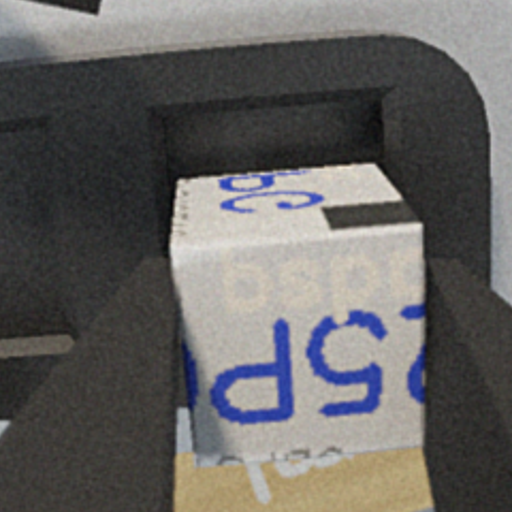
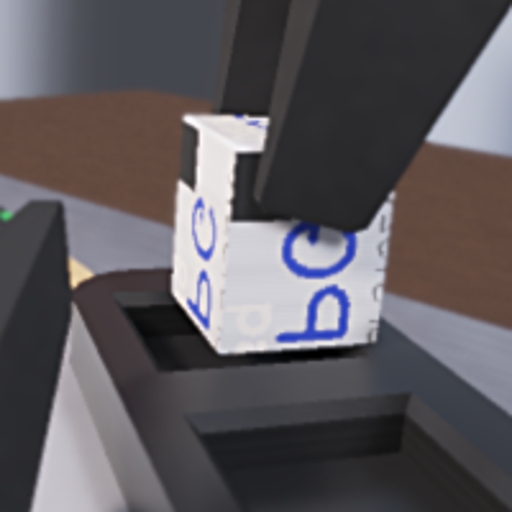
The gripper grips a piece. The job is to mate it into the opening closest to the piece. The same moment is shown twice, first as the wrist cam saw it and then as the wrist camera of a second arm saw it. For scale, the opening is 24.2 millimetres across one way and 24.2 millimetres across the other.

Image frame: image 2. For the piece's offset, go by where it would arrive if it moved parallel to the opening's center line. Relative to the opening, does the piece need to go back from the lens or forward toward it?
Forward toward the lens, 1.7 mm.
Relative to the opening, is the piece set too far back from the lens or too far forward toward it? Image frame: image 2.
Too far back from the lens, 1.7 mm.
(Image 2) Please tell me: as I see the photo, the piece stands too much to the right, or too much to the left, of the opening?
Too much to the right
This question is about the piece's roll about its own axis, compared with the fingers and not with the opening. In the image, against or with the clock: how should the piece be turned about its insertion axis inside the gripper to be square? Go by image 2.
with the clock
